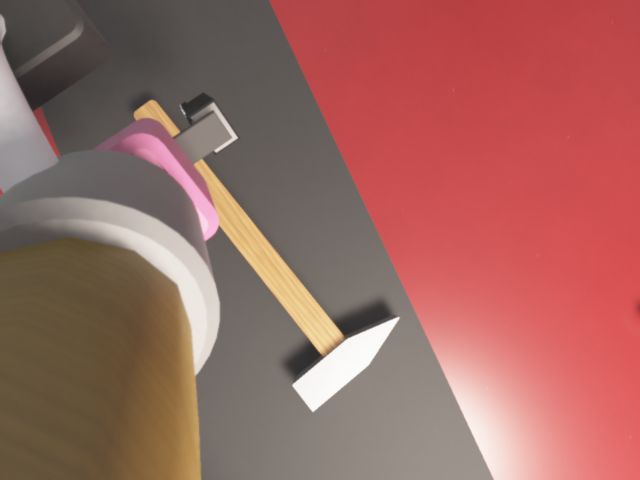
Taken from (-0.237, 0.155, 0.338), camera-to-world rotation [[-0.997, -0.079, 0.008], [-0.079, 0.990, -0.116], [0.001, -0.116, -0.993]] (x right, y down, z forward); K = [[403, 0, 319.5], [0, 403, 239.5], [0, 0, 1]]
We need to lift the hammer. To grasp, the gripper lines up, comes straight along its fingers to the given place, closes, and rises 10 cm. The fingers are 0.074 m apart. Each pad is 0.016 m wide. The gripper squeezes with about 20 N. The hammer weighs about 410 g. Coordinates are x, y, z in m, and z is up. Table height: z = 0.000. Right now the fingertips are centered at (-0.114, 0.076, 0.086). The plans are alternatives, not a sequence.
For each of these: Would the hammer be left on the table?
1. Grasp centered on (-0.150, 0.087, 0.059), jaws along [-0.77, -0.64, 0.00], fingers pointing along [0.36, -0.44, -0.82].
Yes
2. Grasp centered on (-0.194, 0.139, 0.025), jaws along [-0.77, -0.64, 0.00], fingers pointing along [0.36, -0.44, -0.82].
Yes
